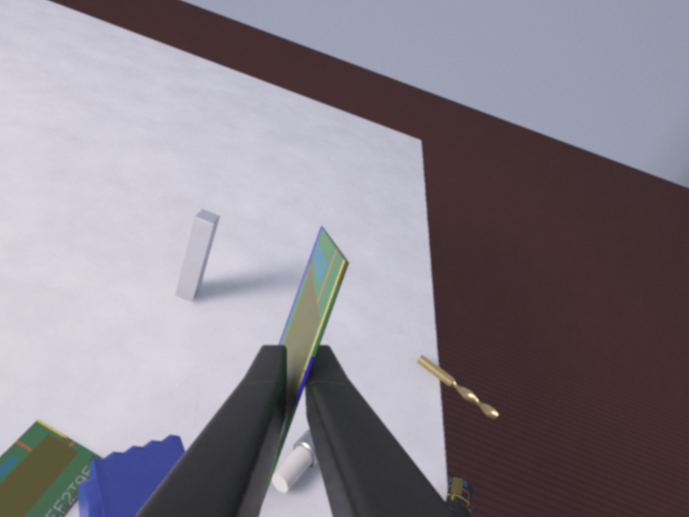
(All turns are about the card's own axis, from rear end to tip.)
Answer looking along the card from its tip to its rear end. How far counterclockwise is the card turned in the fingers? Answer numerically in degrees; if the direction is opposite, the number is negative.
20

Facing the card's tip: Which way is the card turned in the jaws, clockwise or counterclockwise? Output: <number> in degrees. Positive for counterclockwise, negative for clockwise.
20
